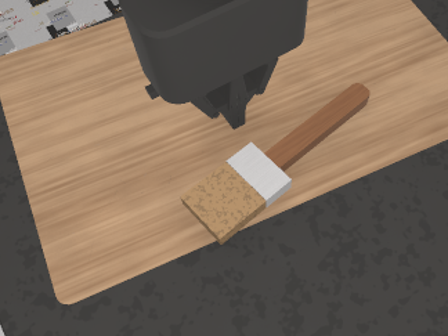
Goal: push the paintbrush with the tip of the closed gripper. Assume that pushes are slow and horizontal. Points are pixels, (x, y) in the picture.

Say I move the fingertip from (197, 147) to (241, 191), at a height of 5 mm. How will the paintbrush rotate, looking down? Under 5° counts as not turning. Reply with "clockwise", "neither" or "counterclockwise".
counterclockwise
